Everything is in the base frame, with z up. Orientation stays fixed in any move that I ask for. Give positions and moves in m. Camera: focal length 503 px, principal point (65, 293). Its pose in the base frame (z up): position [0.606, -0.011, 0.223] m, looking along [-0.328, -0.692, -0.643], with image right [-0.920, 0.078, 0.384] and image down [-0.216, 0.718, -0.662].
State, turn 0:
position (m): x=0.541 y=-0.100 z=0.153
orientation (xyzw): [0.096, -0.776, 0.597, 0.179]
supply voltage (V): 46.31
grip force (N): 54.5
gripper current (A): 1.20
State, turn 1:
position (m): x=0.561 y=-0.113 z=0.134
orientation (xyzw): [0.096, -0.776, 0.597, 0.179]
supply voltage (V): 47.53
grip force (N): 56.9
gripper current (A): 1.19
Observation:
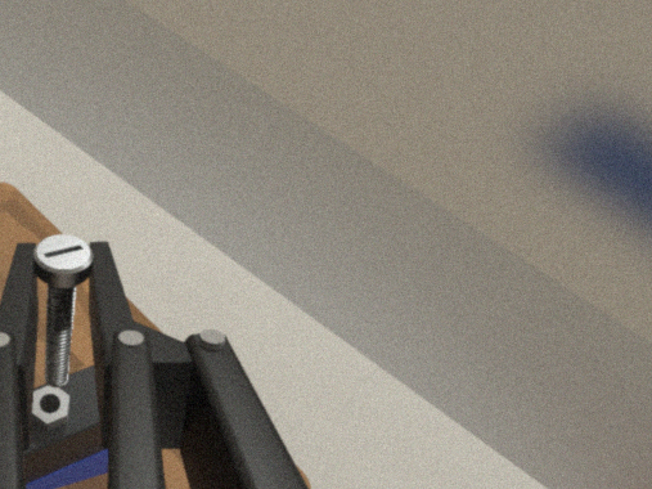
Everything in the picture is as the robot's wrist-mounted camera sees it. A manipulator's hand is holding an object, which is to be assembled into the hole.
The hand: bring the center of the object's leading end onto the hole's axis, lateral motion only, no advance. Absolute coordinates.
x=0.564 y=-0.119 z=0.134

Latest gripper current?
1.19 A

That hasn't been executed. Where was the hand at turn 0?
x=0.541 y=-0.100 z=0.153
